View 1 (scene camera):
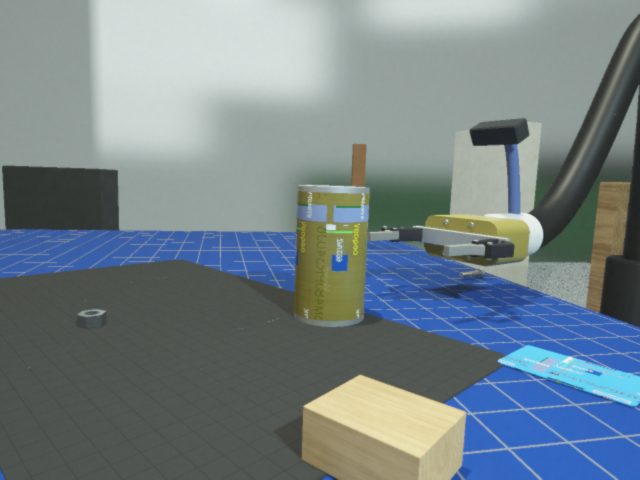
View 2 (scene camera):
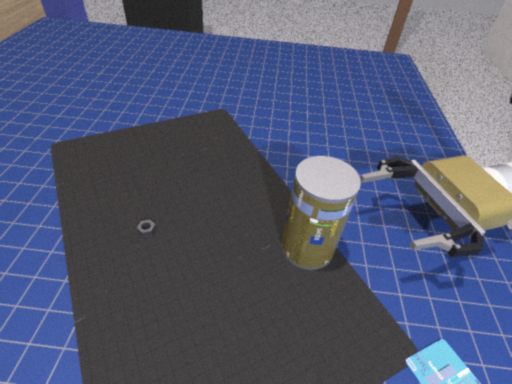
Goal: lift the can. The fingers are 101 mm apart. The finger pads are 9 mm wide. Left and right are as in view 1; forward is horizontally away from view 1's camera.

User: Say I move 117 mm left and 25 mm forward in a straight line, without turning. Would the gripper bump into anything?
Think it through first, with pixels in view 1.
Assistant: Path of the gripper's tip: [403, 243] to [289, 236]
Height above the table: 67 mm to 67 mm
After 73 mm, a finger hits the can at [364, 241].
Answer: Yes
